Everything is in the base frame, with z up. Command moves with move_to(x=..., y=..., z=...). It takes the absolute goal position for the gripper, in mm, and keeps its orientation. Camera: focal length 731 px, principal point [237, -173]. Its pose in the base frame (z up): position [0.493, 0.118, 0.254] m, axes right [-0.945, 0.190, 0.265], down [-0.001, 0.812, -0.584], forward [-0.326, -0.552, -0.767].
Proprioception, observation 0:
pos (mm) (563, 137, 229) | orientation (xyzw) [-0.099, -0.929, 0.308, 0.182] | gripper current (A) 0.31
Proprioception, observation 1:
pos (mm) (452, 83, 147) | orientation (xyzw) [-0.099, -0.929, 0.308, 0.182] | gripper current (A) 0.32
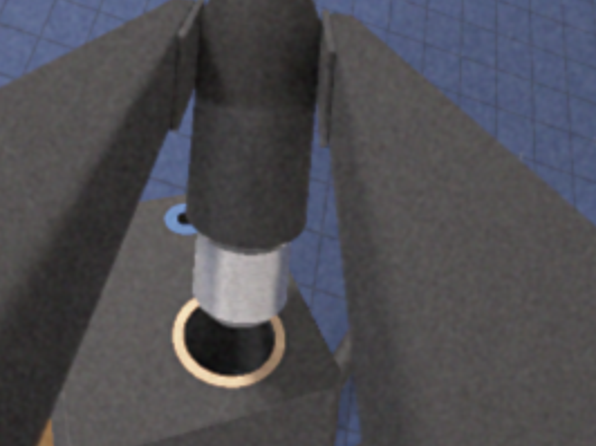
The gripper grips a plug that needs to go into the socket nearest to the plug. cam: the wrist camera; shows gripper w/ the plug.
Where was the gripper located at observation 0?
(563, 137, 229)
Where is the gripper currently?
(452, 83, 147)
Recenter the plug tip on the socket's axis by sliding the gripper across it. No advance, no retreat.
move_to(x=452, y=81, z=145)
